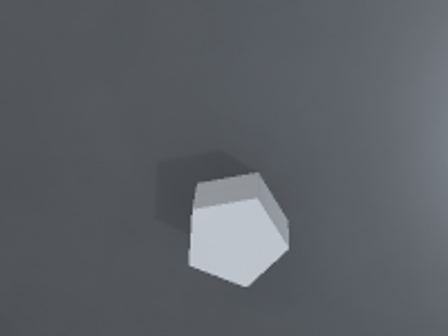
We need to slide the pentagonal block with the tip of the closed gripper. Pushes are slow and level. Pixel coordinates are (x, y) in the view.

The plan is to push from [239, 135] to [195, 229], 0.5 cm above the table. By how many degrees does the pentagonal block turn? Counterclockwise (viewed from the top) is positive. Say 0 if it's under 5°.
42
